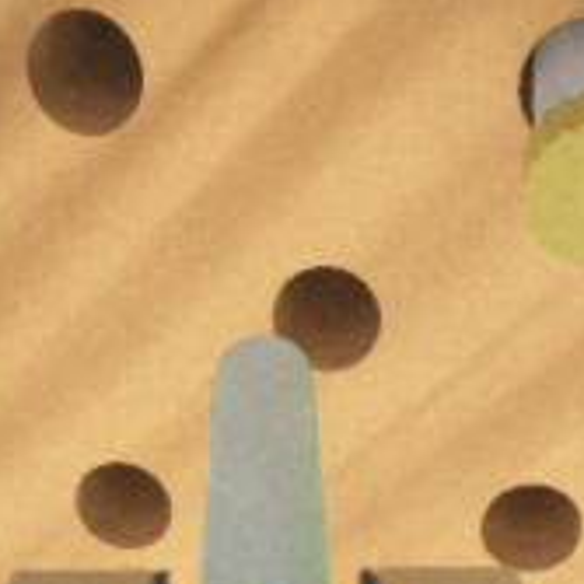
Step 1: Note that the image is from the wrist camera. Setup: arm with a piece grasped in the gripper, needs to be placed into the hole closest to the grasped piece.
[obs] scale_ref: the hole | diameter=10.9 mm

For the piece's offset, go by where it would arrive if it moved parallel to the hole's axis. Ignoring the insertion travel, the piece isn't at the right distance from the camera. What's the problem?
It's too close to the camera.
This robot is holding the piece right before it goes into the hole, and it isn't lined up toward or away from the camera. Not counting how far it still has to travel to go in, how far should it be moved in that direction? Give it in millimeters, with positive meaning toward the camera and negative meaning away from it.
-7 mm
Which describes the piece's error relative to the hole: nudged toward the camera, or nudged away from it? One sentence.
It's nudged toward the camera.
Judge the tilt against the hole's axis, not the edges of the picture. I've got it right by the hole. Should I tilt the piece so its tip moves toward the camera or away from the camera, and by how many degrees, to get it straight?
Tip toward the camera, 5°
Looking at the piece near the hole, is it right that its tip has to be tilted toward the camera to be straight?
Yes
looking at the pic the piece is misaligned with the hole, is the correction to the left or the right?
to the right
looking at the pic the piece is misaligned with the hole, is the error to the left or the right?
to the left
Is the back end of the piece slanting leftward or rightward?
It slants rightward.
